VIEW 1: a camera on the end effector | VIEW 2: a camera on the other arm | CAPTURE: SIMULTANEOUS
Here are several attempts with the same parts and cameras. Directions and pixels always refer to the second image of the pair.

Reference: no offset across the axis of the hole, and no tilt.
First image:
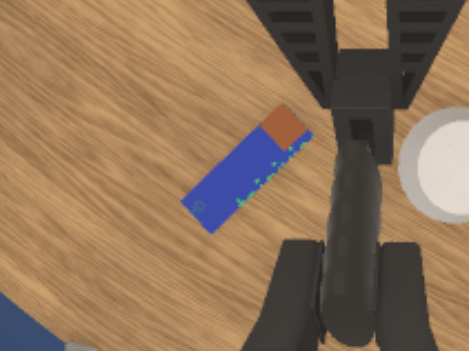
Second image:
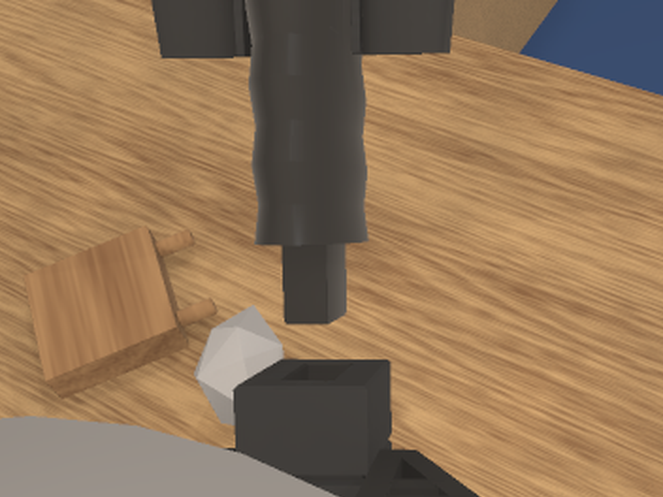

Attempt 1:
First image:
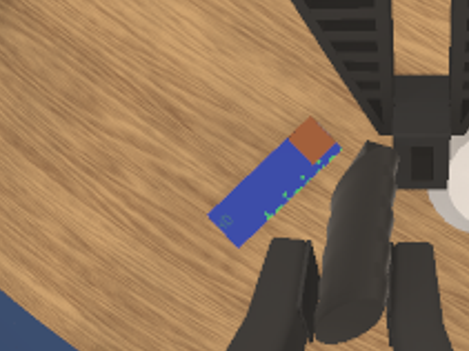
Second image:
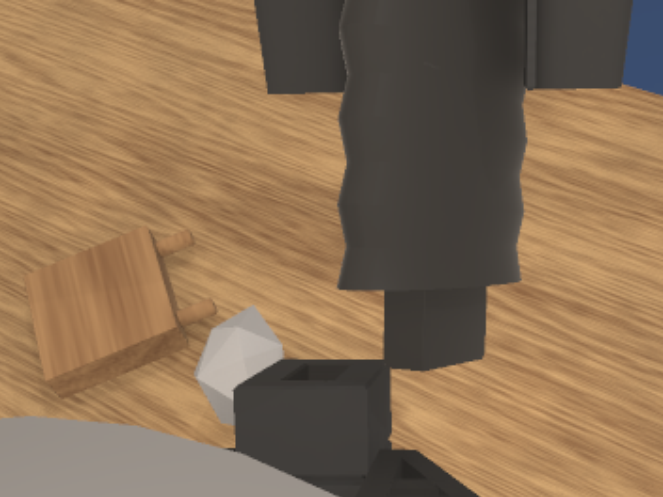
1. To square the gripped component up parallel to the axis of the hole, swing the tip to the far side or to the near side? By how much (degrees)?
0°

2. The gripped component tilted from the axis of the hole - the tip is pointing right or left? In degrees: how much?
Left, 2°

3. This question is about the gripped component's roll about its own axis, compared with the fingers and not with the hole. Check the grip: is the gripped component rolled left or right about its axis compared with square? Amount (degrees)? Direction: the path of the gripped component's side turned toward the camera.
Left, 25°

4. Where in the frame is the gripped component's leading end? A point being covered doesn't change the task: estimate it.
(435, 363)

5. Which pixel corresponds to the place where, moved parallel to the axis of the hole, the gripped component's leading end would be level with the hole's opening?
(436, 377)

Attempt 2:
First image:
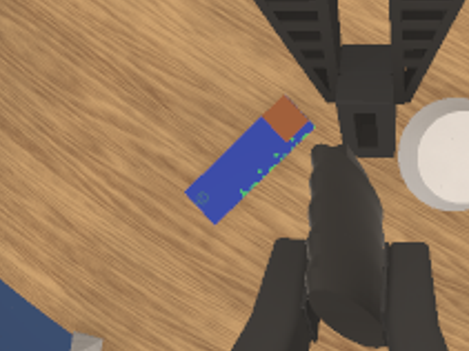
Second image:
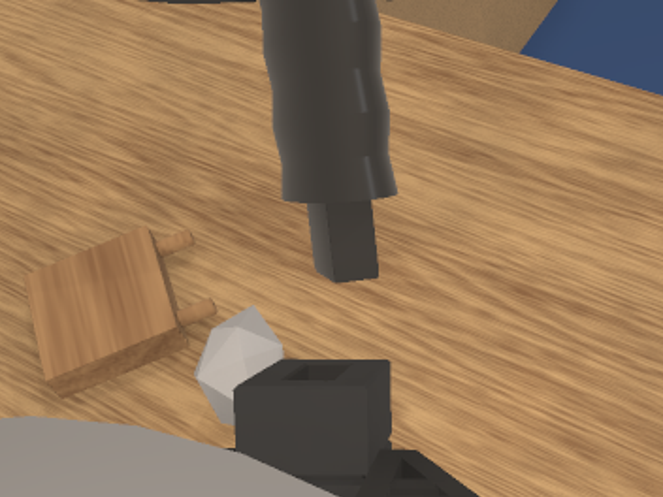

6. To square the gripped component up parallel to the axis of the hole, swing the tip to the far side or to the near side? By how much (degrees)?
Near side, 4°

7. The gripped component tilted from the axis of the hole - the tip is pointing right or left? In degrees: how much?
Right, 5°

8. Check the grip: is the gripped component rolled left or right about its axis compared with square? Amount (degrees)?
Right, 18°

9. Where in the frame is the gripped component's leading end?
(345, 274)

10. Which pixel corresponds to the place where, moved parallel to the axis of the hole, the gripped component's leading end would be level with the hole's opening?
(347, 373)
